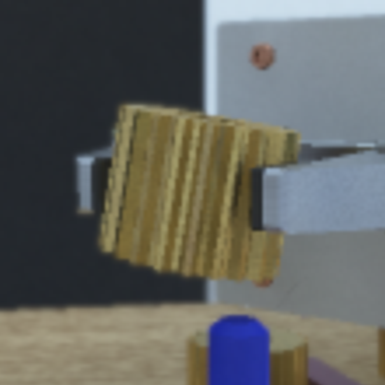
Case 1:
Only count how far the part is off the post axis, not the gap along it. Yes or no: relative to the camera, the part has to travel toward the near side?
Yes

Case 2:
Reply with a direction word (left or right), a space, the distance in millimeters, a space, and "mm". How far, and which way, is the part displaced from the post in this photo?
left 8 mm

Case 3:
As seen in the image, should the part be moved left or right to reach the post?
Right

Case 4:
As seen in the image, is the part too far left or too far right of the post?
Too far left

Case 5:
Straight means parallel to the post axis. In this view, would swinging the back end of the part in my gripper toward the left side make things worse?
No
